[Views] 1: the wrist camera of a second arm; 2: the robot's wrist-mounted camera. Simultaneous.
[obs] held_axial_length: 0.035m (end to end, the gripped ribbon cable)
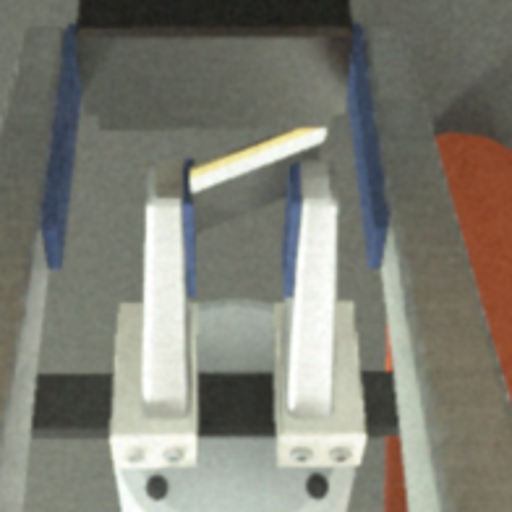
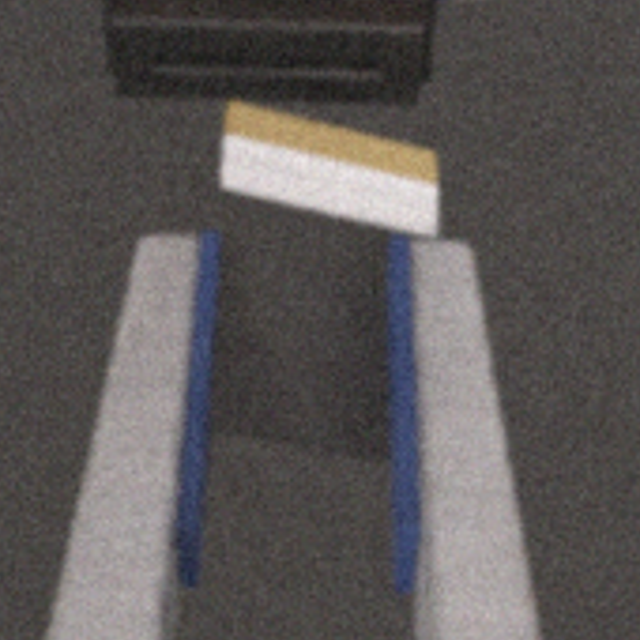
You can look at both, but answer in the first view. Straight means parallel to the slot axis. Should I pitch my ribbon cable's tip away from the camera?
Yes.

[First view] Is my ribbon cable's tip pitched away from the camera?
No.

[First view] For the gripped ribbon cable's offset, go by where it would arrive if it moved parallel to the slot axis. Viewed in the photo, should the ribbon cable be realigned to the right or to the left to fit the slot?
Left
